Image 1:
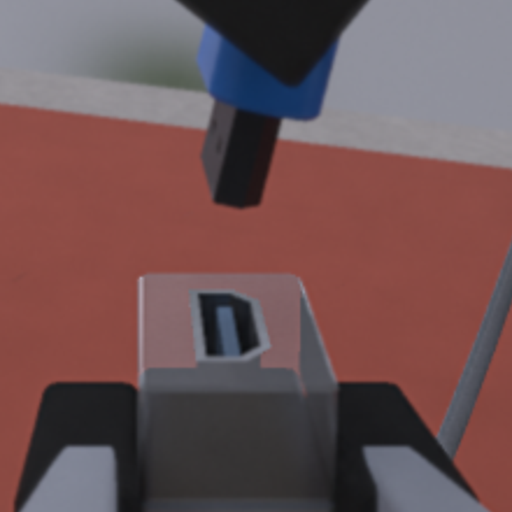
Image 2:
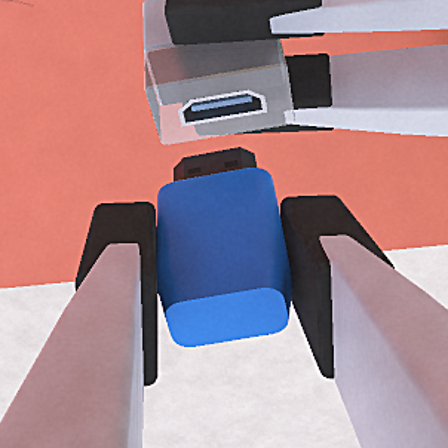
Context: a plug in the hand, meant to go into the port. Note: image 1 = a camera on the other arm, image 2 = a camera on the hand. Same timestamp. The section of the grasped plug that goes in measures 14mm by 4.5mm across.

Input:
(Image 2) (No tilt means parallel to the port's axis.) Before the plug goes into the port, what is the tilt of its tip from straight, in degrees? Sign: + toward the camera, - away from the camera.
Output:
-13°

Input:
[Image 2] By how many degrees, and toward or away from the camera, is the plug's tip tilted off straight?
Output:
13 degrees, away from the camera.

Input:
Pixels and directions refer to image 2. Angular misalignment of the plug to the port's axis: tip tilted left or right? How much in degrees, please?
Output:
1 deg right

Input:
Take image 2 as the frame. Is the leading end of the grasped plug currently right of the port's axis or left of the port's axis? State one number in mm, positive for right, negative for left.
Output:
-2.5

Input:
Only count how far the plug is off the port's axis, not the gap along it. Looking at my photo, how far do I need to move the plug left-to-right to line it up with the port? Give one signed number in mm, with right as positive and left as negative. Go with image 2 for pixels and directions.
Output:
+2.5 mm

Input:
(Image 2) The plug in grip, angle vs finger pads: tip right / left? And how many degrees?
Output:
2 deg right
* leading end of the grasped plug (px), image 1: [229, 185]
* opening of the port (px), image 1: [228, 323]
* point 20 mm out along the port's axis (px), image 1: [231, 108]
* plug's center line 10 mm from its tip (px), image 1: [255, 80]
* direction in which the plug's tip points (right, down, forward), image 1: [-0.23, 0.96, 0.16]
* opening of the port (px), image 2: [221, 107]
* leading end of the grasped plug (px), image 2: [214, 161]
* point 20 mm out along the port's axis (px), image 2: [234, 197]
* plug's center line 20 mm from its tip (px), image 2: [221, 247]
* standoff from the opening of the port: 12.2 mm
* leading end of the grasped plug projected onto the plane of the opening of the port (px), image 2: [208, 109]
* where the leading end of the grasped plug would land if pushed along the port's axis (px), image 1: [227, 312]
